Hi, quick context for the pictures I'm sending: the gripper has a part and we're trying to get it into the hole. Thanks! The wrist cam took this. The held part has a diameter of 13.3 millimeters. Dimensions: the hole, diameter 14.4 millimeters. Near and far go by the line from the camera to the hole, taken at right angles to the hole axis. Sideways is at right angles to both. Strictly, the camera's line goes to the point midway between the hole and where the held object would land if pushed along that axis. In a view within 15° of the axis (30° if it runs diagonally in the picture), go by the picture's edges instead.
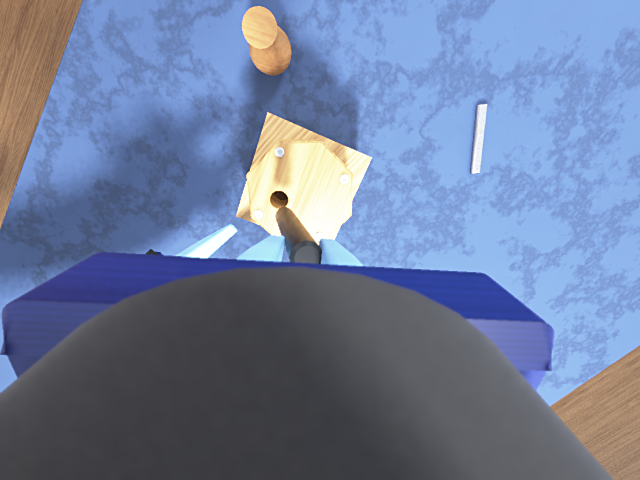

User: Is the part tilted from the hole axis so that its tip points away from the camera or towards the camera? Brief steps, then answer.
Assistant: Tip at [284, 216]
50 mm back along its center line: [293, 233]
If it were straight, that would be at [276, 244]
The difference has a component of 14.8 px towards the camera
At about 1.77 px/mm, that's 14.8 / 1.77 = 8.4 mm
Its tail end leans asin(8.4 / 50) = 10° that way, so its tip points away from the camera
Answer: away
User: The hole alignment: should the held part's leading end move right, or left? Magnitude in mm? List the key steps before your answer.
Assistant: Tip at [284, 216], hole at [279, 200]
Gap along the axis ≈ 23.7 mm
Pushed straight in, it lands at [287, 207]
Its miss has a component of 9.9 px right
Scale that way ≈ 1.31 px/mm
Offset = 9.9 / 1.31 = 7.6 mm
Answer: left, 7.6 mm
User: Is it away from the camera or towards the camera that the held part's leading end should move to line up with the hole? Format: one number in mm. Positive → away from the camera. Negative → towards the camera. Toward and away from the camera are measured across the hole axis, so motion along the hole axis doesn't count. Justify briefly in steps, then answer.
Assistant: Tip at [284, 216], hole at [279, 200]
Gap along the axis ≈ 23.7 mm
Pushed straight in, it lands at [287, 207]
Its miss has a component of 3.9 px away from the camera
Scale that way ≈ 1.25 px/mm
Offset = 3.9 / 1.25 = 3.1 mm
Answer: -3.1
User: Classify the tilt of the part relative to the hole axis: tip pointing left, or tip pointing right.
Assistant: left
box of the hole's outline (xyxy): [269, 190, 288, 209]
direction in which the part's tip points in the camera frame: [-0.22, -0.27, 0.94]
